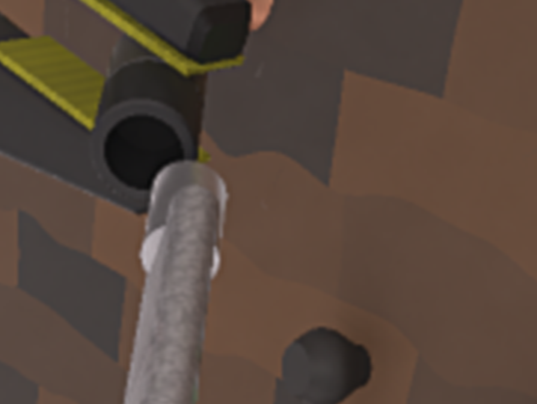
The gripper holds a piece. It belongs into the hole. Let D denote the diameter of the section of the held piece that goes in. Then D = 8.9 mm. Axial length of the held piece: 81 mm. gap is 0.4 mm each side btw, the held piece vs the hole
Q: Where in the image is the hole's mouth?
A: [143, 153]
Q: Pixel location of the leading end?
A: [190, 192]
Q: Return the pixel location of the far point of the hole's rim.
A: [138, 189]
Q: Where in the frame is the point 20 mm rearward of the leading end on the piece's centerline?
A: [175, 291]
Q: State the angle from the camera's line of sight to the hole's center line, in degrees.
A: 26
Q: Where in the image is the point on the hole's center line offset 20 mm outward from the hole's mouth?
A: [128, 237]
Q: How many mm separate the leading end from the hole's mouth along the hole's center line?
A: 1.3 mm
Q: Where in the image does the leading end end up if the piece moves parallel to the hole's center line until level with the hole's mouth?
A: [190, 187]
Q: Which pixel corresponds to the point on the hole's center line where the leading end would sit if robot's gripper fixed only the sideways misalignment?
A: [142, 158]
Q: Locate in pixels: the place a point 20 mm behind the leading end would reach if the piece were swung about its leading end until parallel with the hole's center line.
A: [179, 279]
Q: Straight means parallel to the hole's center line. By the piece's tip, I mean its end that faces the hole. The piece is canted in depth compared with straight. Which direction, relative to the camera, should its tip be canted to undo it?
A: Away from the camera
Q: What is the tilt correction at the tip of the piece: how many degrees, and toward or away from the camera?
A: 5° away from the camera
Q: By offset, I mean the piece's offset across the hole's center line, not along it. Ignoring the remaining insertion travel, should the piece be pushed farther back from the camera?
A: No.
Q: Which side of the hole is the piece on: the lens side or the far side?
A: the far side
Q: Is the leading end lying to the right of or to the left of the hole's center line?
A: Right
